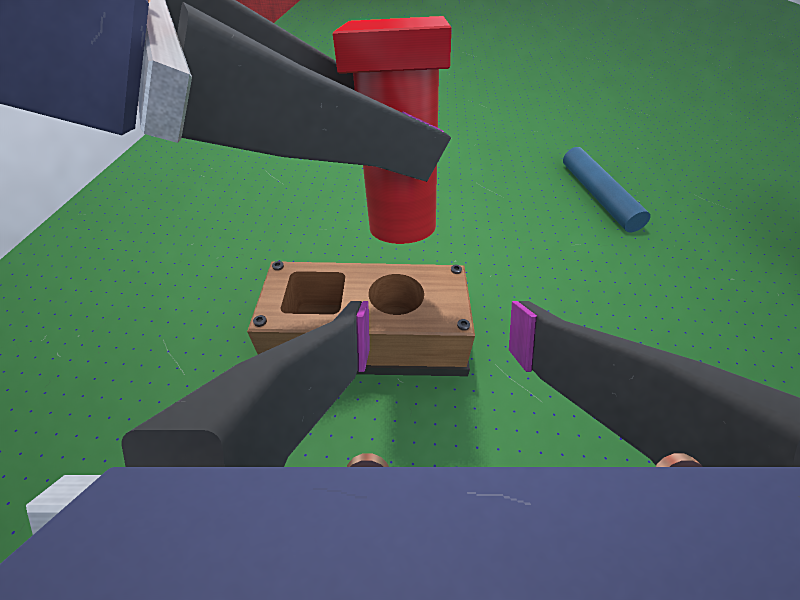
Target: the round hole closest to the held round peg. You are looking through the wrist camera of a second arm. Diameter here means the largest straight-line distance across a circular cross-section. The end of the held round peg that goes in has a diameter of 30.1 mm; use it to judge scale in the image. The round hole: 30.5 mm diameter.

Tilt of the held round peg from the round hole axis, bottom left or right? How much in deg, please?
Right, 4°

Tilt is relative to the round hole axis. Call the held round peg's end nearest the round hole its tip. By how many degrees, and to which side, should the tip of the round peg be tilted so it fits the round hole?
4° to the left

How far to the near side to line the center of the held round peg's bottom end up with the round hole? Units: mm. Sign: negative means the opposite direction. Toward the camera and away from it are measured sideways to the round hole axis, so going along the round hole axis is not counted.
-0.7

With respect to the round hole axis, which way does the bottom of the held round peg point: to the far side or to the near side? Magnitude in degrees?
Near side, 8°

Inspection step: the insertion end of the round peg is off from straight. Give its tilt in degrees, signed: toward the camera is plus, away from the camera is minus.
8°

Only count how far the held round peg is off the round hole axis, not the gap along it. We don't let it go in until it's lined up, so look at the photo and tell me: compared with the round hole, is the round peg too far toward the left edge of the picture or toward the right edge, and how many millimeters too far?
Toward the right edge, 2.3 mm

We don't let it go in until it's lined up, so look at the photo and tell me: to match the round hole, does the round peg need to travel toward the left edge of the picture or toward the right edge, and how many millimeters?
Toward the left edge, 2.3 mm

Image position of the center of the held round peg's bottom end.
(402, 226)

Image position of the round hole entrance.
(396, 293)

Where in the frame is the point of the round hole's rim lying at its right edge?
(424, 294)

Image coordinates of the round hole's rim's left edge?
(368, 292)

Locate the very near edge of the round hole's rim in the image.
(395, 314)

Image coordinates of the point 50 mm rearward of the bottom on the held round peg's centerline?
(397, 105)

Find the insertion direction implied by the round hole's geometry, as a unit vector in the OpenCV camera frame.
[-0.02, 0.67, 0.74]

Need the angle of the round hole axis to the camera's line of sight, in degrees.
43°

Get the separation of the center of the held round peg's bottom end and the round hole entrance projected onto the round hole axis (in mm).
45.7 mm

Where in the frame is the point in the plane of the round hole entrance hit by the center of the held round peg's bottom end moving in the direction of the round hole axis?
(400, 294)

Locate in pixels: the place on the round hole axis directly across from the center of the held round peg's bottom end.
(397, 225)
